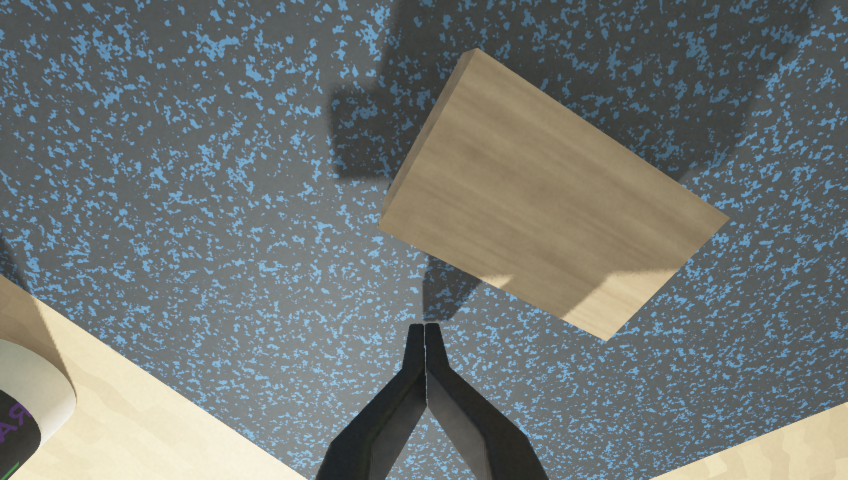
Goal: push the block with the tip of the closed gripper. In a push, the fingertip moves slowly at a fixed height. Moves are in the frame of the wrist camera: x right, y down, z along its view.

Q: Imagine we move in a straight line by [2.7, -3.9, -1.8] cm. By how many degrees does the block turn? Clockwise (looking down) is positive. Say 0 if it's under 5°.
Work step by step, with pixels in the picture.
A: The push goes from [424, 344] to [519, 226].
In the picture, it goes mostly up.
The center of mass is at [539, 206].
The push's line passes through the center of mass.
Pushing up, through the center of mass, slides it with almost no turn.
Answer: 0
